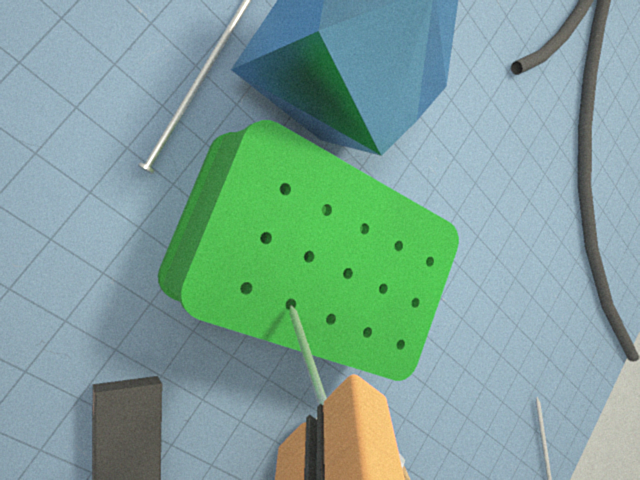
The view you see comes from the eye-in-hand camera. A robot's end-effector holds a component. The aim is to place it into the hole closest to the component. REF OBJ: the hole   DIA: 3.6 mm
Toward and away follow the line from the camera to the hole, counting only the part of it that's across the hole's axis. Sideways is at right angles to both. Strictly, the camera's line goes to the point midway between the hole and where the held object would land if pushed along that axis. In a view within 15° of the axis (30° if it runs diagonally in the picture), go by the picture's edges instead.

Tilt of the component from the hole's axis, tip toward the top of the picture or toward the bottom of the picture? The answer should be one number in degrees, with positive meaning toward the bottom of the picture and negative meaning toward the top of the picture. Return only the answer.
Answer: -26
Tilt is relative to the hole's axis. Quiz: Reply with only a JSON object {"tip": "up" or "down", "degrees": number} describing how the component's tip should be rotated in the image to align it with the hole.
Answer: {"tip": "down", "degrees": 26}
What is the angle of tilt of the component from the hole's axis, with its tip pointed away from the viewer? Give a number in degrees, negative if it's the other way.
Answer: 2
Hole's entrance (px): [290, 304]
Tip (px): [290, 305]
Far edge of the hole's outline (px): [295, 306]
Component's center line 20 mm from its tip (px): [305, 351]
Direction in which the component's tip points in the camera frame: [-0.22, -0.47, 0.86]
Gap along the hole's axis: 1.2 mm
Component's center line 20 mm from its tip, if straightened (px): [326, 321]
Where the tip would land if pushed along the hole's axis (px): [289, 305]
